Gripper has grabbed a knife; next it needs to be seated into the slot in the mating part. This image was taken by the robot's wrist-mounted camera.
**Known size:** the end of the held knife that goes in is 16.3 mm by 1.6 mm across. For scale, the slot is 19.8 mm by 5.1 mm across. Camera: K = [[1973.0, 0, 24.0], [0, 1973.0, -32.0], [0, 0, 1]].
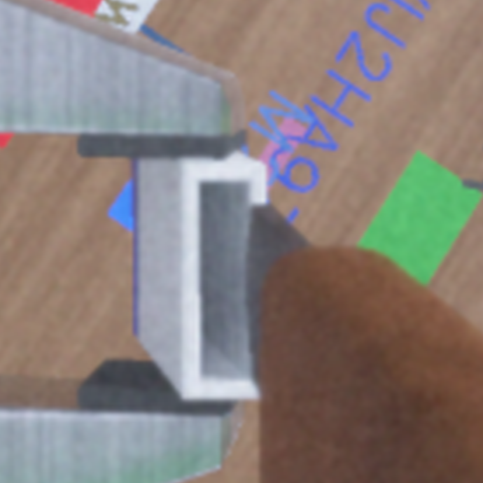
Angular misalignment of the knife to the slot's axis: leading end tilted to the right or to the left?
Right
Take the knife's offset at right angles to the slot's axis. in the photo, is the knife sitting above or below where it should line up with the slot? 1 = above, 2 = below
1
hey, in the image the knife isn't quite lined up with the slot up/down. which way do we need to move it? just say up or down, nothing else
down
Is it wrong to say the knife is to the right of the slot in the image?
No
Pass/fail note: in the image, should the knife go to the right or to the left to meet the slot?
To the left
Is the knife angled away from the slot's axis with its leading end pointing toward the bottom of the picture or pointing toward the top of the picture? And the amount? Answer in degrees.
0°
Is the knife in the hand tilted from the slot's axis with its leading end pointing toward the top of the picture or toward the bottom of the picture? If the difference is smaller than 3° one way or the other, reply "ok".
ok
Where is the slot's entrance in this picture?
(224, 281)
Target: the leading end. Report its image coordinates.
(250, 278)
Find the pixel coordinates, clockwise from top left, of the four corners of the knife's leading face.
(245, 252), (254, 252), (254, 304), (245, 304)
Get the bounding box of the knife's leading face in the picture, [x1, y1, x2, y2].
[245, 252, 254, 304]
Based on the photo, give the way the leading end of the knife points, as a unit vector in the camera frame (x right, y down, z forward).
[0.00, -0.01, 1.00]
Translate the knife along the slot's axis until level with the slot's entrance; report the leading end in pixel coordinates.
(235, 267)
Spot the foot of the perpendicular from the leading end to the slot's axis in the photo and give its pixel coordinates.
(239, 293)
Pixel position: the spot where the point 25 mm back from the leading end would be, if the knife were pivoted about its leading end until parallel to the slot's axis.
(312, 326)
